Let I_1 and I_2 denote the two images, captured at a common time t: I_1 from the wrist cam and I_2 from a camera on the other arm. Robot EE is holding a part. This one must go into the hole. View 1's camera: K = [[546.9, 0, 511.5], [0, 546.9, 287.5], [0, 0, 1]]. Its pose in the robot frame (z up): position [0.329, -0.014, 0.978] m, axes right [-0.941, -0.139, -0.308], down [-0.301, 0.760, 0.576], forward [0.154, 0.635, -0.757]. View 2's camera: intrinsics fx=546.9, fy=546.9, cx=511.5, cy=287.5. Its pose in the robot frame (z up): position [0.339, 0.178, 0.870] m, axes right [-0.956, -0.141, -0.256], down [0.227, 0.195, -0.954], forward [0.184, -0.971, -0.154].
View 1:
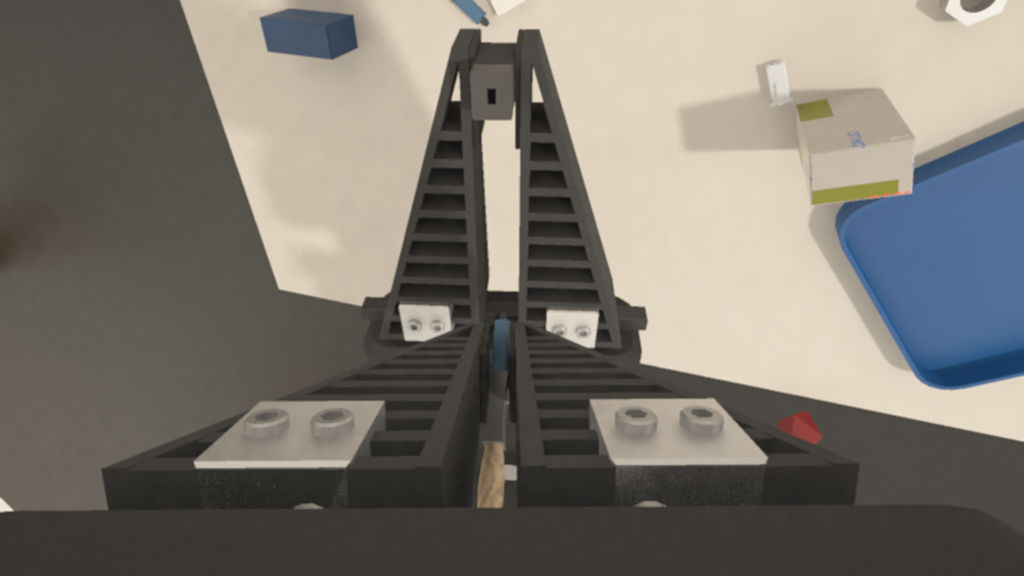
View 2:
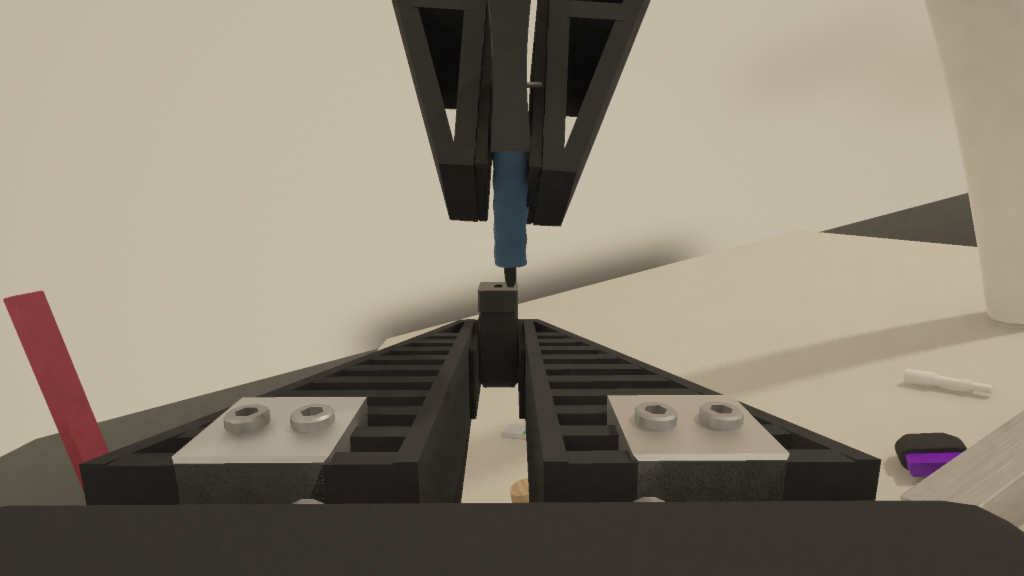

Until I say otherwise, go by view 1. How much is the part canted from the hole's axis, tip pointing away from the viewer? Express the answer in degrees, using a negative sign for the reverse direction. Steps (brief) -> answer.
Tip at (504, 313)
50 mm back along its center line: (491, 482)
If it were straight, that would be at (489, 457)
The difference has a component of 32.1 px away from the viewer
At about 2.34 px/mm, that's 32.1 / 2.34 = 13.7 mm
Its back end leans asin(13.7 / 50) = 16° that way, so its tip points toward the viewer
=> -16
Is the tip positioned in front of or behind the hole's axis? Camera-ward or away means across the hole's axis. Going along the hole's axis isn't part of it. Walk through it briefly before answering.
View 1: tip at (504, 313), hole at (491, 96)
View 2: tip at (510, 284), hole at (498, 286)
Let g be the gap along the axis, d the offset away from view 1's camera, and s the offset to the right in view 1
s ≈ 12.0 mm
In view 1 it looks 58.8 mm out along the axis: 0.35 g + 0.93 d - 0.11 s = 58.8
In view 2 it looks 0.2 mm out along the axis: 0.98 g - 0.19 d - 0.03 s = 0.2
Solving: g = 12.2 mm, d = 60.0 mm
=> behind
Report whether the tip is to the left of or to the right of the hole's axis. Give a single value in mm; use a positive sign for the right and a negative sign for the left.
+12.0
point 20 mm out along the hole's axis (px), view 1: (483, 129)
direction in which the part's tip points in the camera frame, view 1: [0.06, -0.82, 0.57]
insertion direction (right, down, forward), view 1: [0.06, -0.63, 0.77]
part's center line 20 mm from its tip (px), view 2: (509, 152)
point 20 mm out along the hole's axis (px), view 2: (497, 210)
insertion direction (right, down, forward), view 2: [0.00, 0.98, 0.19]
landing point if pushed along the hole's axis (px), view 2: (510, 360)
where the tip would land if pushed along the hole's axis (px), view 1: (506, 287)
